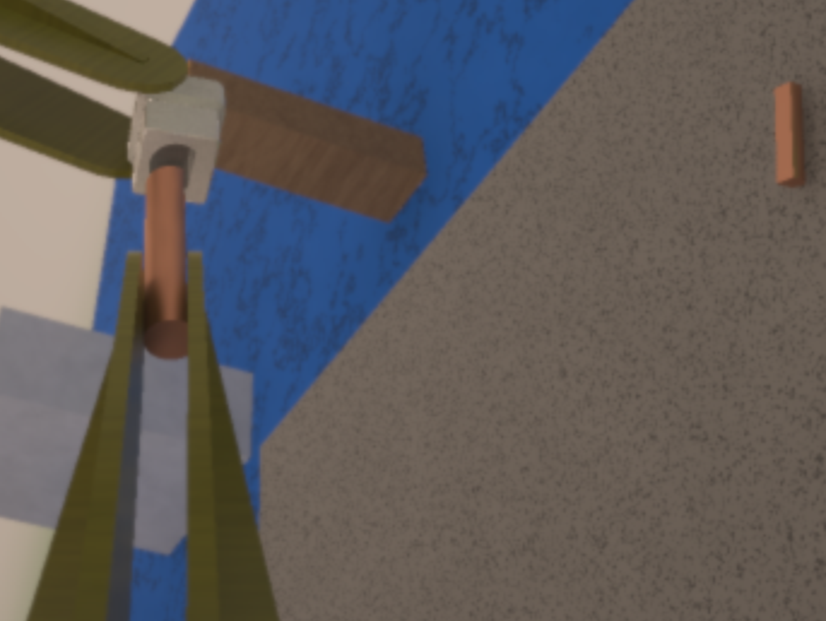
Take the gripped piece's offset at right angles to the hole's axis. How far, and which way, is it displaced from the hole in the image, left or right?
1 mm left
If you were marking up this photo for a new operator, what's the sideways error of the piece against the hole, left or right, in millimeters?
Left, 1 mm
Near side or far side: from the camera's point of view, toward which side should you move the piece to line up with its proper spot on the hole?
Far side
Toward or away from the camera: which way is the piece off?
Toward the camera
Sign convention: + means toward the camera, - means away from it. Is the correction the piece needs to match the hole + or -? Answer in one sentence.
The correction is -.
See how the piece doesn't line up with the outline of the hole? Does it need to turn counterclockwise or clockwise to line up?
clockwise
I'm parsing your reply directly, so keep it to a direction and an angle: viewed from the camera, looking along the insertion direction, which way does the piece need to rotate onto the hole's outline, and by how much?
clockwise 13°
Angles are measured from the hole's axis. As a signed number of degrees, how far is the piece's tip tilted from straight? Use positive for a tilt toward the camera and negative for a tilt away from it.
+10°
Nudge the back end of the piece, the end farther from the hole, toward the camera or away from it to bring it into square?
Toward the camera
